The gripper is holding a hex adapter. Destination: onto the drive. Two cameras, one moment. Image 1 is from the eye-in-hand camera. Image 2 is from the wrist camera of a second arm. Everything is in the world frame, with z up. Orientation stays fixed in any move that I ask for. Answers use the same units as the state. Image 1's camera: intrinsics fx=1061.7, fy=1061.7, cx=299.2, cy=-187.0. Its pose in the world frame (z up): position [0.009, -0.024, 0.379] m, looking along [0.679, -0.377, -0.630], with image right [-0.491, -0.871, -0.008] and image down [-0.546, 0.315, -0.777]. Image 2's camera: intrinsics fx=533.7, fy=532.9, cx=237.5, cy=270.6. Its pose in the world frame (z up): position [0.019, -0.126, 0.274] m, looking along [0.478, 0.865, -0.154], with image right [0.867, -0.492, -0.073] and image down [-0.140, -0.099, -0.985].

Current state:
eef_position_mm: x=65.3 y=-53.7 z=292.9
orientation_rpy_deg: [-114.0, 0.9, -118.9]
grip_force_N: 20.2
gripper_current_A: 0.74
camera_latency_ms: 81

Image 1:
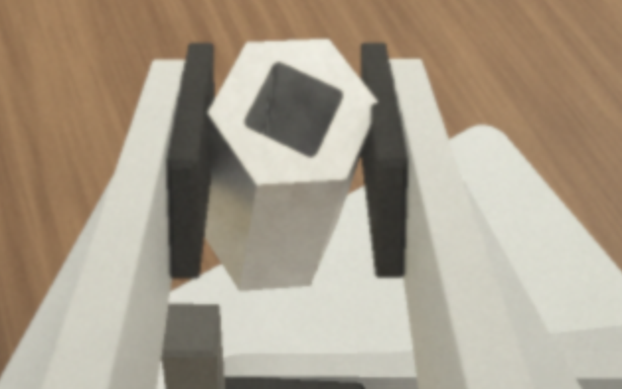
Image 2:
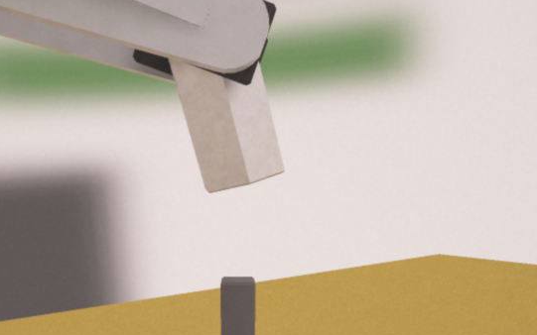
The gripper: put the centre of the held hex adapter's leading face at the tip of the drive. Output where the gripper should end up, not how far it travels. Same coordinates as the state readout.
x=68.0 y=-44.4 z=275.3
